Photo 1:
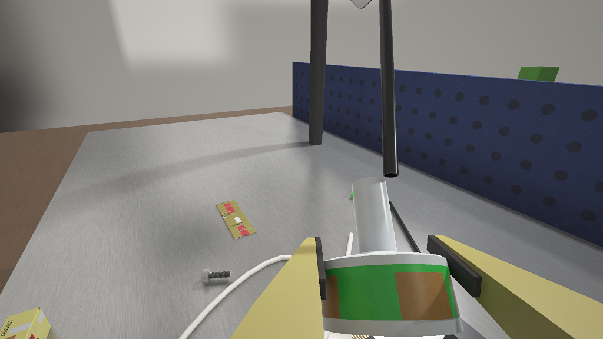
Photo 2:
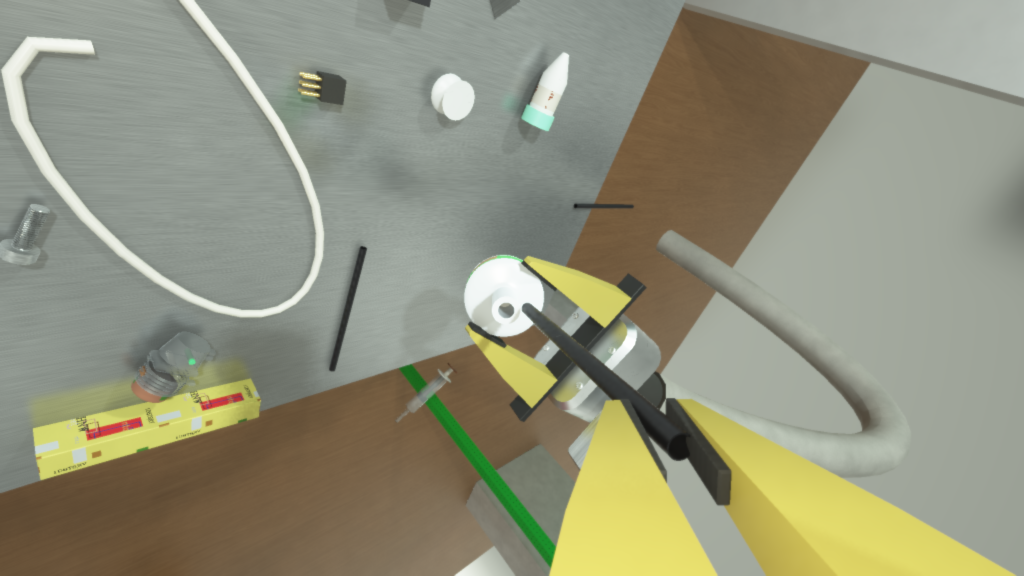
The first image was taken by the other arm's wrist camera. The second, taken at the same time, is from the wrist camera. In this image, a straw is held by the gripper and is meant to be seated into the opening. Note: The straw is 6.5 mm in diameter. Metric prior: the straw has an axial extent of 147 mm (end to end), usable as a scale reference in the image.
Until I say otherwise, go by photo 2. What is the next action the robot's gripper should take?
Tilt the straw's rear end 8° to the left, pivoting on its tip. Move the straw 11.2 mm to the left and 1.2 mm toward the bottom of the picture. Then slide it straight in.
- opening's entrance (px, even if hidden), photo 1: [368, 183]
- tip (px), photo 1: [390, 175]
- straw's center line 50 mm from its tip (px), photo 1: [387, 81]
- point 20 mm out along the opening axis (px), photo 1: [363, 146]
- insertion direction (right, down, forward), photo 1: [0.01, 0.90, -0.44]
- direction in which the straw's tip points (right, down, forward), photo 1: [-0.08, 0.94, -0.34]
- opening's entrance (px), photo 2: [506, 310]
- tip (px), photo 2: [527, 308]
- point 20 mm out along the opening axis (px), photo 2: [507, 319]
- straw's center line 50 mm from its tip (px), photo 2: [553, 332]
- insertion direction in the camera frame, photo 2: [-0.05, -0.17, 0.98]
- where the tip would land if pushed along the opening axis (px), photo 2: [527, 308]
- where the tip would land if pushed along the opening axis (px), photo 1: [391, 176]
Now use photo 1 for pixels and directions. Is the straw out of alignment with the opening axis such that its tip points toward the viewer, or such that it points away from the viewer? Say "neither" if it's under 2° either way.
away
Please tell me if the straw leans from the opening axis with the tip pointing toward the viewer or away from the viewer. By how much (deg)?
away, 4°
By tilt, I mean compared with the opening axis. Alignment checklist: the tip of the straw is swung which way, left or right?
left
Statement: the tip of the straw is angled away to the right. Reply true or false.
false
